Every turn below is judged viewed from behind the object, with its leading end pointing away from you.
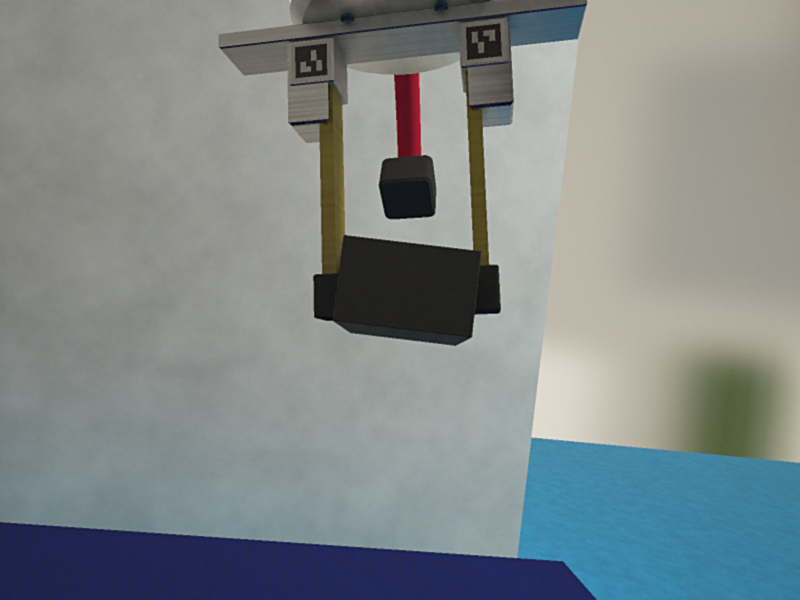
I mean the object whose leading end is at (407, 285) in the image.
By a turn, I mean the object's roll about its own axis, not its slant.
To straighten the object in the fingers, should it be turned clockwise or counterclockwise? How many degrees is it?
9° clockwise
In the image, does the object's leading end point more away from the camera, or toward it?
Toward
